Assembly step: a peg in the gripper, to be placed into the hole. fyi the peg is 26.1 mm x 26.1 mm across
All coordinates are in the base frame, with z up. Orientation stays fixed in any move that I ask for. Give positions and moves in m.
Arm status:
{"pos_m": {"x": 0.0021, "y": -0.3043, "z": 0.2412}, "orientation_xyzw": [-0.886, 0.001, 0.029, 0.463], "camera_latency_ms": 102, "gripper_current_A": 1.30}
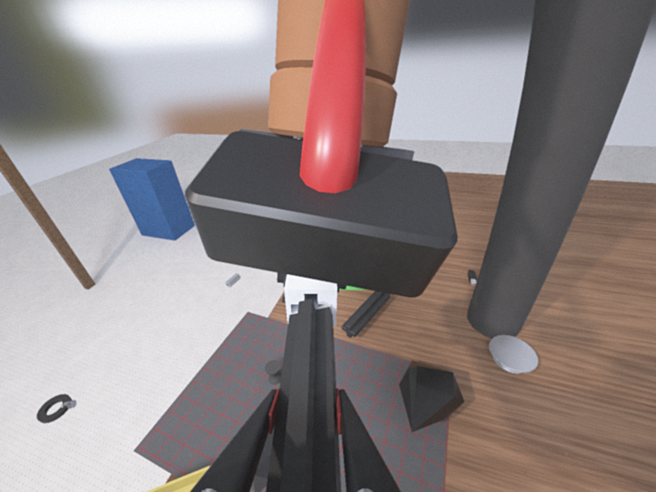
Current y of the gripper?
-0.3043 m
